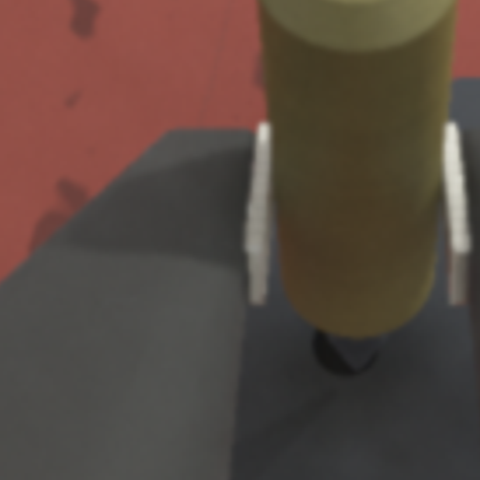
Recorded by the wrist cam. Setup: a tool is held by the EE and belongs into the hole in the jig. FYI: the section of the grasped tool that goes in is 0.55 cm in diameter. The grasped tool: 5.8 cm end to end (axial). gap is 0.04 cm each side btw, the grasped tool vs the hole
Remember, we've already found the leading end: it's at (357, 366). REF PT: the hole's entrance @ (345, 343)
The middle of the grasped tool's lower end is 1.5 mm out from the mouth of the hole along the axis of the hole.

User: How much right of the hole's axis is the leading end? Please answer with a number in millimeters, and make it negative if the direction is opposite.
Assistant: 1.0

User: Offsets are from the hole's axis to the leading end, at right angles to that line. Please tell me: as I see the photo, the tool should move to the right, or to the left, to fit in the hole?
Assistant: To the left

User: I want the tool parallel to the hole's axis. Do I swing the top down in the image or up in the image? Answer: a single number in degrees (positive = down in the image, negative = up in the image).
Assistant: 17

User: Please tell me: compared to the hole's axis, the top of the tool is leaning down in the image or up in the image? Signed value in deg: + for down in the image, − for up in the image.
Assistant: -17

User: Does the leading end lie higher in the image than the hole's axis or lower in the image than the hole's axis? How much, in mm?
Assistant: Lower, 2.4 mm

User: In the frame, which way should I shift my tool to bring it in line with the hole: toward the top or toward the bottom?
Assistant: top

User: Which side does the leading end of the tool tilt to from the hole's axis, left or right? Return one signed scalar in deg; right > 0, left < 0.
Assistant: 1
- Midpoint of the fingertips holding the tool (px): (357, 149)
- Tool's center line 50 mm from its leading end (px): (357, 32)
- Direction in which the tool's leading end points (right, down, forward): [0.00, 0.52, 0.85]
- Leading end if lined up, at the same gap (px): (345, 340)
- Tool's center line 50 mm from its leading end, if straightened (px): (370, 242)
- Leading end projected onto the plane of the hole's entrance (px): (357, 369)
